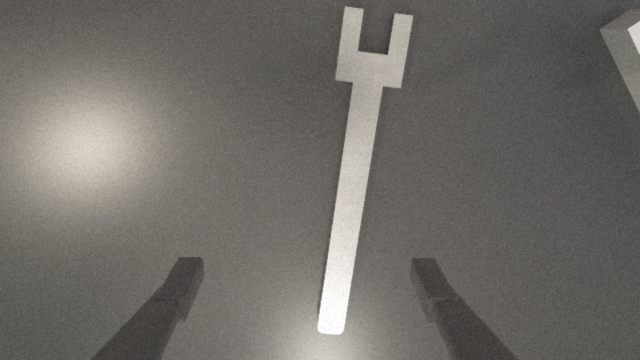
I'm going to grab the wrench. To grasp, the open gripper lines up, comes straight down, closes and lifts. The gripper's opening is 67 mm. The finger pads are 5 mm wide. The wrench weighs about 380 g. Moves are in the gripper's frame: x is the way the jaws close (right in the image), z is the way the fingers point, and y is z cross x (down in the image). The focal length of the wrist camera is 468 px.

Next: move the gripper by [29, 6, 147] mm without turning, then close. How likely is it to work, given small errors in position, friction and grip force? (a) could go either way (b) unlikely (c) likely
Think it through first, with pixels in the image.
Open fingertips: [302, 164] and [408, 165]
Their height above the table: 14 mm
Way in: clear.
Between the pads: nothing. They close 3 mm short of it.
Answer: b

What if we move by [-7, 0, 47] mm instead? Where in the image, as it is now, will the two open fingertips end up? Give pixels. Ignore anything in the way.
[210, 214] and [370, 215]

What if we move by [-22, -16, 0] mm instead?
[131, 220] and [346, 221]

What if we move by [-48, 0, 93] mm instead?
[149, 181] and [280, 182]
